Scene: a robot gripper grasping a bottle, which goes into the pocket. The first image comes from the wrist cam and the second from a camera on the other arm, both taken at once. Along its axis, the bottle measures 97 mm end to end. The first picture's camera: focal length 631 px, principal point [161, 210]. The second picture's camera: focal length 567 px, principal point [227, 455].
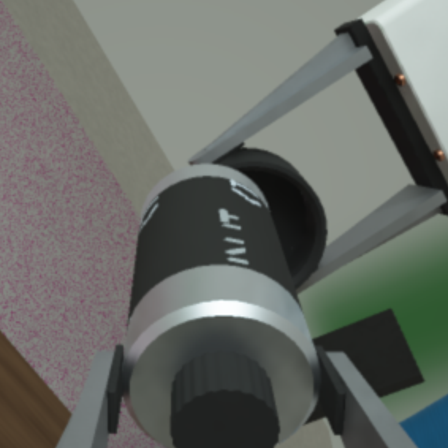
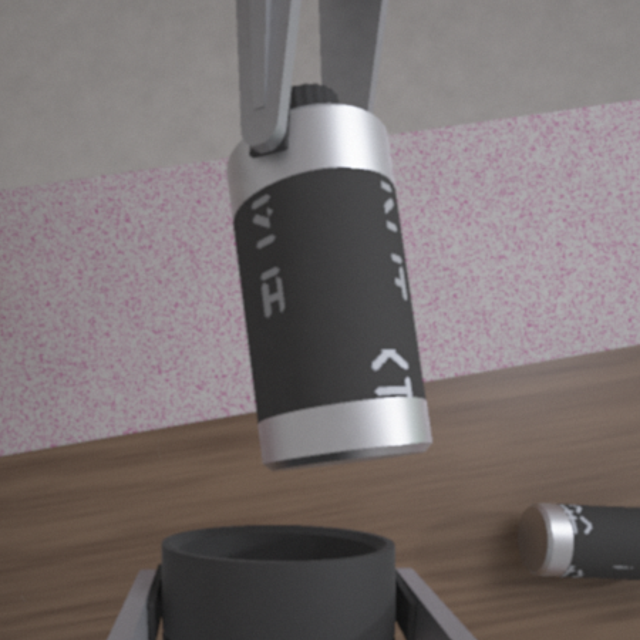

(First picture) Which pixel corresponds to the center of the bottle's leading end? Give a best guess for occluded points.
[204, 222]
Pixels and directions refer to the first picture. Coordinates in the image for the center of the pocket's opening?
[251, 235]
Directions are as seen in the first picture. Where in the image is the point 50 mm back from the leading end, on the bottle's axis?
[212, 303]
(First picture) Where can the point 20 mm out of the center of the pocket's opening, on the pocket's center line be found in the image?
[258, 254]
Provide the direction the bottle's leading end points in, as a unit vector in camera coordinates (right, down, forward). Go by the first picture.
[0.02, -0.41, 0.91]
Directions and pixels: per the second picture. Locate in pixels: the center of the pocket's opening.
[276, 539]
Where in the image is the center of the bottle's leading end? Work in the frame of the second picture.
[346, 462]
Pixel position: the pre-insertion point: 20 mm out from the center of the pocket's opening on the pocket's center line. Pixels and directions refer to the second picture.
[275, 459]
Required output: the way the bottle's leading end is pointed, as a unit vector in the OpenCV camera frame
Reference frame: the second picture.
[0.12, 0.99, -0.06]
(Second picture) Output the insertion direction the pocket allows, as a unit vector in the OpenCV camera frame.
[0.01, 1.00, 0.01]
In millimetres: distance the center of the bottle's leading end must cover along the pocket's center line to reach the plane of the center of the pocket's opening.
18.9 mm
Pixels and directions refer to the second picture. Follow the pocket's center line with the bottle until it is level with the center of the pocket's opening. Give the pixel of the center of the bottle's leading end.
[346, 533]
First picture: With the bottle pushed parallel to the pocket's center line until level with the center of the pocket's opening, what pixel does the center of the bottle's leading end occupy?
[202, 206]
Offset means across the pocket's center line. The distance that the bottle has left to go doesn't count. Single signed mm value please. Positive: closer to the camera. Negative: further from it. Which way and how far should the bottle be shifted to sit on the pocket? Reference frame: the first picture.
-15.8
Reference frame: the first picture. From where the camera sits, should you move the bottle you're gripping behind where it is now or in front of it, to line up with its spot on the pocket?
Behind
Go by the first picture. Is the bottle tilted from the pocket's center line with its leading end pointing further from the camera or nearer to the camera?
nearer
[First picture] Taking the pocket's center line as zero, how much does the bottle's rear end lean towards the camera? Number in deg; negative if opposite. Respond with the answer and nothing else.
-8
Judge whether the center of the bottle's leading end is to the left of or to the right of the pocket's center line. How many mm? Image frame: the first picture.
left, 14.6 mm
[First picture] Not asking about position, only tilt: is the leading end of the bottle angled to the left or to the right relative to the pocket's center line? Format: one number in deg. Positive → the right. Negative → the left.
2
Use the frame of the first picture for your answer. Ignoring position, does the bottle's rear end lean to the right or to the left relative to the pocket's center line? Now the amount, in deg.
left, 2°
